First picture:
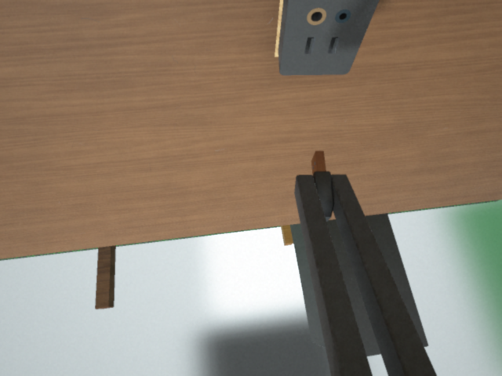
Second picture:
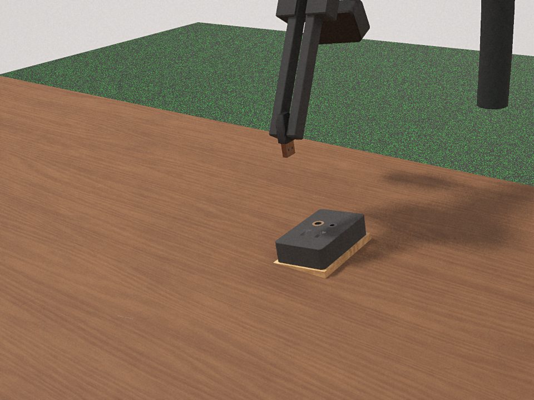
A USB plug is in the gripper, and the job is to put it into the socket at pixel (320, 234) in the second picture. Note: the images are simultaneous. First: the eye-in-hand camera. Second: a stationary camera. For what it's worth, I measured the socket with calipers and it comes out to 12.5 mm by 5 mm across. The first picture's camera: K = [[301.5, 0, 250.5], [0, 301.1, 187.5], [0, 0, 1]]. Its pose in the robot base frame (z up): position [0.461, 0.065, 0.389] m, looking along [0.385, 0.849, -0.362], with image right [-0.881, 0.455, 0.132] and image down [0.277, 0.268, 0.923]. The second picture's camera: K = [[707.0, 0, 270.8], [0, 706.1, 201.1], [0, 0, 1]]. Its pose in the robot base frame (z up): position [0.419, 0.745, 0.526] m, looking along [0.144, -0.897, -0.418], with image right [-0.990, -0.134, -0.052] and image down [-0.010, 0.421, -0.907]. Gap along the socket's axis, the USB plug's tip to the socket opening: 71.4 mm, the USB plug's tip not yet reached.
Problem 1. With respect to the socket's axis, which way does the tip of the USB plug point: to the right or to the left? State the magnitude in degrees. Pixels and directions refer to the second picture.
0.0°

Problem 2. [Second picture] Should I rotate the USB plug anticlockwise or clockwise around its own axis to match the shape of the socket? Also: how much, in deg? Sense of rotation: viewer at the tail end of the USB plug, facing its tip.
0.0°

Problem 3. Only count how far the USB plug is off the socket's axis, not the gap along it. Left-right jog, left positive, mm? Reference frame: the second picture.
-16.2 mm

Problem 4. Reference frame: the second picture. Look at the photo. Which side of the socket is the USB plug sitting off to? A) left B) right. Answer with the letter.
A

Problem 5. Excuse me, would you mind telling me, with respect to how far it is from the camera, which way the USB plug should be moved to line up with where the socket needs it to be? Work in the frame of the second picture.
Nearer the camera

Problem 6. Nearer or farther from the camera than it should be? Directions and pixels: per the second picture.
farther
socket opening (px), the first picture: x=333, y=45
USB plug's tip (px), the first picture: x=317, y=156
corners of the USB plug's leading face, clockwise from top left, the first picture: x=315, y=150, x=323, y=150, x=319, y=161, x=311, y=161
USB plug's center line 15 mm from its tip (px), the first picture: x=320, y=181
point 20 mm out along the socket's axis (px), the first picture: x=337, y=71
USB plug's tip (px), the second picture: x=289, y=155
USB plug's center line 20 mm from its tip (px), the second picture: x=285, y=131
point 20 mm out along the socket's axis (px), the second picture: x=317, y=212
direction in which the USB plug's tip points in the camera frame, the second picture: [0.15, 0.92, 0.35]
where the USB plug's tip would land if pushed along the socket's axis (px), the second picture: x=300, y=235
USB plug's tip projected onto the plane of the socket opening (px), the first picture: x=306, y=53
